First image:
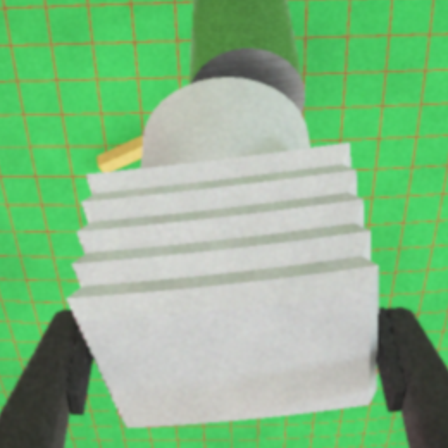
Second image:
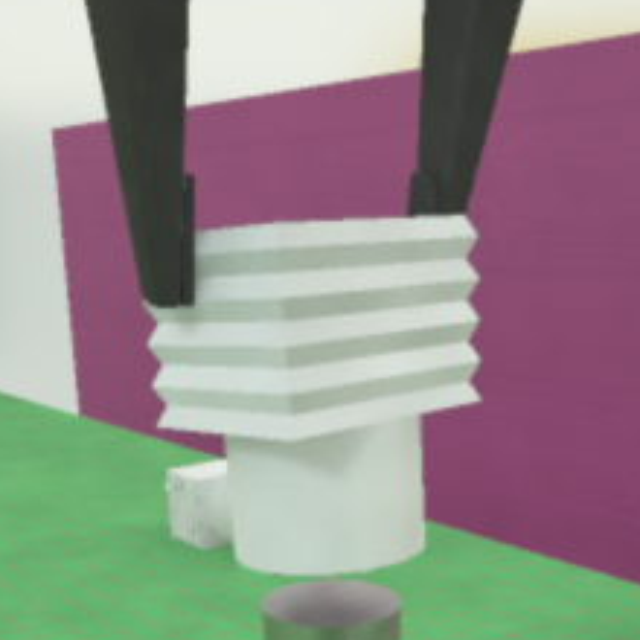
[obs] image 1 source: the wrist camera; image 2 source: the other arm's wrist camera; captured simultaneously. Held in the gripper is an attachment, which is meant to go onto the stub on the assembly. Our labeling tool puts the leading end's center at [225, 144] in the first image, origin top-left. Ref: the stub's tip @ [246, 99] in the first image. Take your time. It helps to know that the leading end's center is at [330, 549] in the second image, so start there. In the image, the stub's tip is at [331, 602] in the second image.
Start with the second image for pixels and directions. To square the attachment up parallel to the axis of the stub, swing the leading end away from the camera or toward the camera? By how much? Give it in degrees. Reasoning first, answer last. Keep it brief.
If it were straight, the attachment would be seen about 73° from end-on
It's seen about 75° from end-on
Its rear end leans 75 - 73 = 2° away from the camera, so its leading end points toward the camera
Answer: 2 degrees away
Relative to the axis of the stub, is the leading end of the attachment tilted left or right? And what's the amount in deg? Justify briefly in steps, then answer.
Leading end at [330, 549]
50 mm back along its center line: [310, 253]
If it were straight, that would be at [325, 253]
The difference has a component of 15.0 px left
At about 6.15 px/mm, that's 15.0 / 6.15 = 2.4 mm
Its rear end leans asin(2.4 / 50) = 3° that way, so its leading end points right
Answer: 3 degrees right
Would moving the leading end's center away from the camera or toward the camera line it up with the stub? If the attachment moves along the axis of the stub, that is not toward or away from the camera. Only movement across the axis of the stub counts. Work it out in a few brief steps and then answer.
The second image: leading end at [330, 549], stub at [331, 602]
The first image: leading end at [225, 144], stub at [246, 99]
Let g be the gap along the axis, d the offset away from the second image's camera, and s the offset to the right in the second image
s ≈ 0.0 mm
In the second image it looks 9.3 mm out along the axis: 0.94 g + 0.34 d = 9.3
In the first image it looks -4.9 mm across the axis (right is positive): -0.64 d - 0.77 s = -4.9
Solving: g = 7.1 mm, d = 7.7 mm
Answer: Toward
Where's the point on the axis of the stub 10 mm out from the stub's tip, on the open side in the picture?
[330, 546]
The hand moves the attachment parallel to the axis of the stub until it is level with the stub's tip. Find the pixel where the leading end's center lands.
[330, 587]
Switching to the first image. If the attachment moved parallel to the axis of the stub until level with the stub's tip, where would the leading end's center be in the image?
[225, 124]
